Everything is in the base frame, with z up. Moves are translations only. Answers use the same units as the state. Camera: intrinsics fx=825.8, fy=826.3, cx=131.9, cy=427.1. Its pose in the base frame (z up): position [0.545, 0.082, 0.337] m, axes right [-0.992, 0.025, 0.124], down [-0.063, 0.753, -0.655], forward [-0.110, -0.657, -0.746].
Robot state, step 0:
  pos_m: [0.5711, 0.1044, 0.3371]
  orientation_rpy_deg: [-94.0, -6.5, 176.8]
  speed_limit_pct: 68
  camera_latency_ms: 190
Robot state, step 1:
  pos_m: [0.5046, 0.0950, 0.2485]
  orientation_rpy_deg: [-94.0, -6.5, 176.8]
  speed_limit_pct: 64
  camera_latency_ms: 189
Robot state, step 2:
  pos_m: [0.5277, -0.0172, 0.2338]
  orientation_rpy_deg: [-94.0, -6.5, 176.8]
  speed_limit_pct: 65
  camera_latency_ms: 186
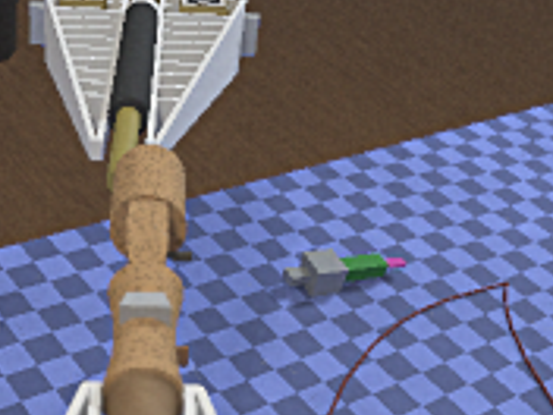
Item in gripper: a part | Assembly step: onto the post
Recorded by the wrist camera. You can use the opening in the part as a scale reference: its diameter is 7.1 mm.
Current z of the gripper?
0.2338 m

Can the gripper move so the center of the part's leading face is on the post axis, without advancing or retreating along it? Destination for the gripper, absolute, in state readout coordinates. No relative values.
[0.5346, -0.0176, 0.2305]
